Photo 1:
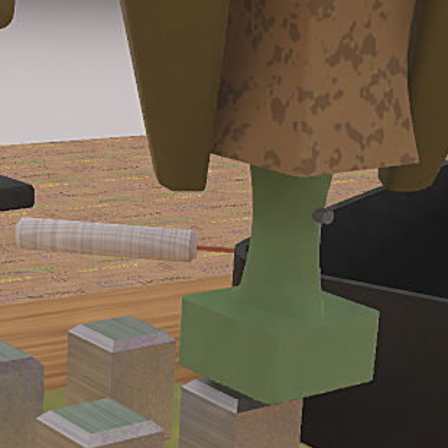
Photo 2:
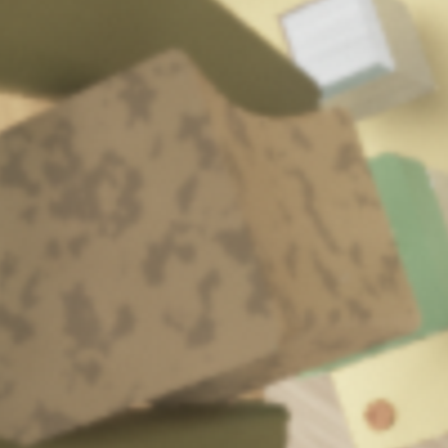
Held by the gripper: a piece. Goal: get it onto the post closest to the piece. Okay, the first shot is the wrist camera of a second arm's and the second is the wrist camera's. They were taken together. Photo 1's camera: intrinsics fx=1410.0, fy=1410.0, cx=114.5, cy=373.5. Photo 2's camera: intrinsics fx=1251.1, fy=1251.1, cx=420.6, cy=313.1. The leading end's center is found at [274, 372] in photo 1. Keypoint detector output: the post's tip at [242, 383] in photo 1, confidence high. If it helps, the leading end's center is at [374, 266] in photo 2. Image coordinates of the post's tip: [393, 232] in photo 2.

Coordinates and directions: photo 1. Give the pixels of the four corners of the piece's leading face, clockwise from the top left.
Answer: [174, 363], [280, 341], [377, 380], [268, 407]
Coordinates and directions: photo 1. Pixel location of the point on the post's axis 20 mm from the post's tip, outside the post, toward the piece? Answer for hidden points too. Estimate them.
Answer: [251, 257]
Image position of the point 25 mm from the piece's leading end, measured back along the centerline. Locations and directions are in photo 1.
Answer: [286, 212]
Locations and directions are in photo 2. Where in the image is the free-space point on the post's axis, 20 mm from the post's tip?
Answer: [335, 227]
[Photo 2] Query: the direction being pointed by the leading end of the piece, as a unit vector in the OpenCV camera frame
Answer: [0.31, -0.03, 0.95]
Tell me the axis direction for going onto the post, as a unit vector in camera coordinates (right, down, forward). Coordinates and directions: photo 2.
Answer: [0.31, -0.03, 0.95]
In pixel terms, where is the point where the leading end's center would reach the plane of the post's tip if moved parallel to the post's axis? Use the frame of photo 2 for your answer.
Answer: [380, 267]
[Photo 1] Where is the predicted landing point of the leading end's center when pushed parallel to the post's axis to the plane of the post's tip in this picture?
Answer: [273, 385]
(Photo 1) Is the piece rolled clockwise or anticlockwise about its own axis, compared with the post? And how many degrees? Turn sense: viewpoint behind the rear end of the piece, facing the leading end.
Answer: 1° anticlockwise
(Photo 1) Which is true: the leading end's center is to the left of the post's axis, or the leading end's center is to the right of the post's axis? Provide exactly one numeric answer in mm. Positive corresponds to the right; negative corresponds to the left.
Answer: 4.8
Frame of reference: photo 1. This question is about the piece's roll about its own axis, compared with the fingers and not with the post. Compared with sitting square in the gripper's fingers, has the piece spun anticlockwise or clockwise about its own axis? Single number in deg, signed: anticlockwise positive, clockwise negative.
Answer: 26
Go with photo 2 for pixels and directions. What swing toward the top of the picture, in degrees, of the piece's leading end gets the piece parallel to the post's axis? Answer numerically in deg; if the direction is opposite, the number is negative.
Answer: 0
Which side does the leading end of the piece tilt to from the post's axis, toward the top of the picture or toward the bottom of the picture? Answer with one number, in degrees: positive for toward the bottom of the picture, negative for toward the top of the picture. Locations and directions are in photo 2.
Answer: 0
